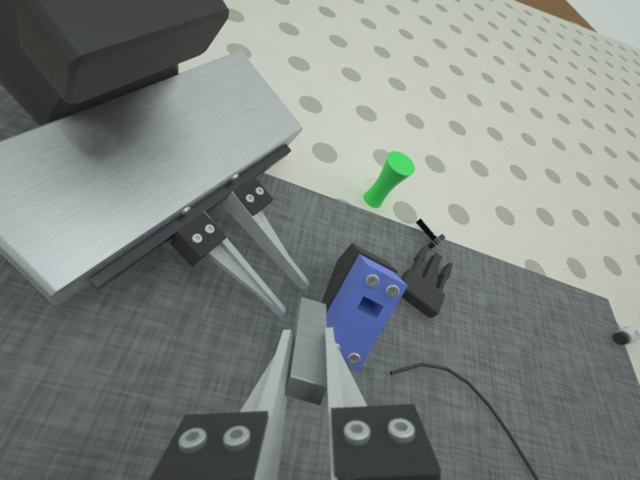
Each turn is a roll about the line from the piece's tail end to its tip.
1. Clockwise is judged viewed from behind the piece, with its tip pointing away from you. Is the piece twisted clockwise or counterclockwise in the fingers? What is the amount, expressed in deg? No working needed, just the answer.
clockwise, 21.3°
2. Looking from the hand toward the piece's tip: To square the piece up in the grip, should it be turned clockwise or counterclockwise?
counterclockwise
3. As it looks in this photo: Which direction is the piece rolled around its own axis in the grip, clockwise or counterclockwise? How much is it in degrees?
clockwise, 21.3°
